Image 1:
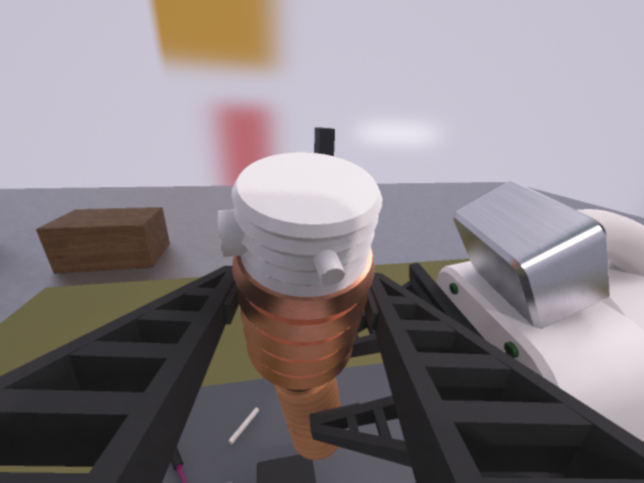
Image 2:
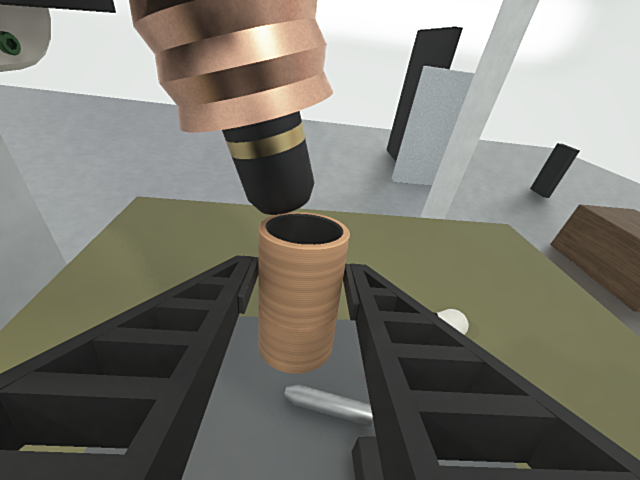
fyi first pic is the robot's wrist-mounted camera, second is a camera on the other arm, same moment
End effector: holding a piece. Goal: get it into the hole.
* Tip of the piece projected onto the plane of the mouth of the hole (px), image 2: (283, 224)
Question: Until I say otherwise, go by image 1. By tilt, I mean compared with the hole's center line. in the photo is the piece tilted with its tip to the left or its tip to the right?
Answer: left
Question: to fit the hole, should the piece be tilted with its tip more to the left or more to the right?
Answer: right
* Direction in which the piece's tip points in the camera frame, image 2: [0.18, 0.80, 0.57]
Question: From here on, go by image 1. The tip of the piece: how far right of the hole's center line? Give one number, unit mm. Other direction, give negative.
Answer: -1.4
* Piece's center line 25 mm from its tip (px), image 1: (301, 328)
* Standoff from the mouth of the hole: 6.5 mm
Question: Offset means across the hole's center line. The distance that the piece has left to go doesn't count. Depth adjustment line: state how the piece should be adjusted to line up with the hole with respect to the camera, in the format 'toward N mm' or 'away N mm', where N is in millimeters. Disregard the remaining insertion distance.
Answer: away 5.5 mm
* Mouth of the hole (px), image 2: (304, 227)
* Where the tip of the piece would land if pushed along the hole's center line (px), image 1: (302, 380)
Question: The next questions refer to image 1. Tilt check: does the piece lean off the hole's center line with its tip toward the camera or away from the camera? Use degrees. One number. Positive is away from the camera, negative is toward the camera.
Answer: 17
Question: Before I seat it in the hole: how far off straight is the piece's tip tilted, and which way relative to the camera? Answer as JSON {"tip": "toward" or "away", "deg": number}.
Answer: {"tip": "away", "deg": 17}
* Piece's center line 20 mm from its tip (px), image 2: (260, 116)
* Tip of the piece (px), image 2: (284, 200)
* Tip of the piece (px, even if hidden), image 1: (299, 368)
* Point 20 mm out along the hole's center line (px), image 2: (311, 146)
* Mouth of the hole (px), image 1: (302, 367)
